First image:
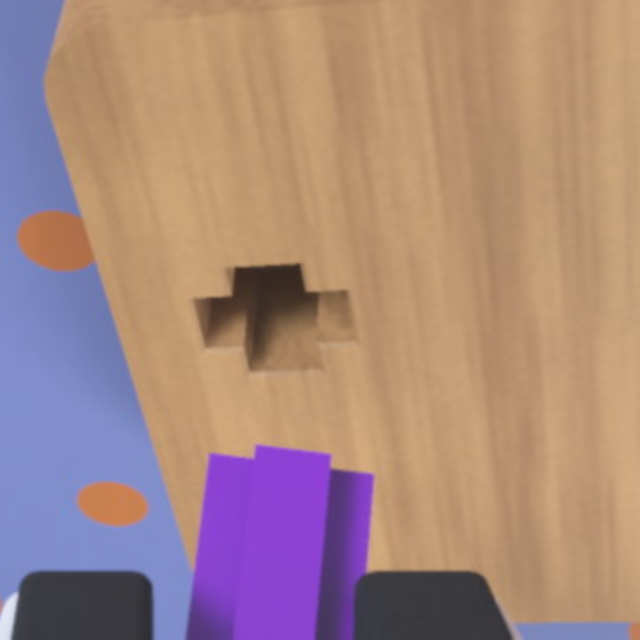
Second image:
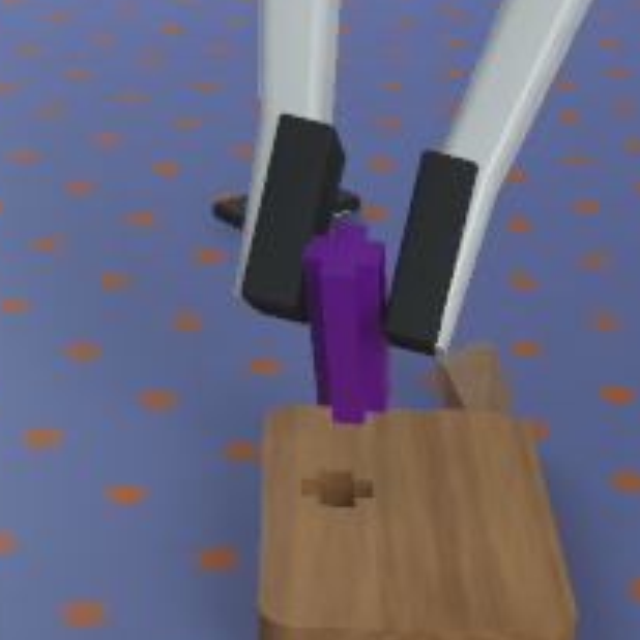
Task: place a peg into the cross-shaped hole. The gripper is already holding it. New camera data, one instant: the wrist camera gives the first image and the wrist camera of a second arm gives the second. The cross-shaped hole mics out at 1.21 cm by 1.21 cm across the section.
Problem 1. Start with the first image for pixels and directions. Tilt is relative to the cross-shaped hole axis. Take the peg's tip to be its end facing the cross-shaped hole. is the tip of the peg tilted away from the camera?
no

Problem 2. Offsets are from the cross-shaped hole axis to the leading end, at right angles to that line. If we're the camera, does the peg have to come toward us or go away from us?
away from us

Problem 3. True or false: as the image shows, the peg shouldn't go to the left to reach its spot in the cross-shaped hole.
False

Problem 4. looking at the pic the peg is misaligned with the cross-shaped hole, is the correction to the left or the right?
to the left

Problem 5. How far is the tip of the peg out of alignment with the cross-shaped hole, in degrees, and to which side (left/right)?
1.7 degrees, right

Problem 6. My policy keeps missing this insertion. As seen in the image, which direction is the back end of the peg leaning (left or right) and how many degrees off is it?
Left, 1.7 degrees

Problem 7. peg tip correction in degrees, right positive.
-1.7
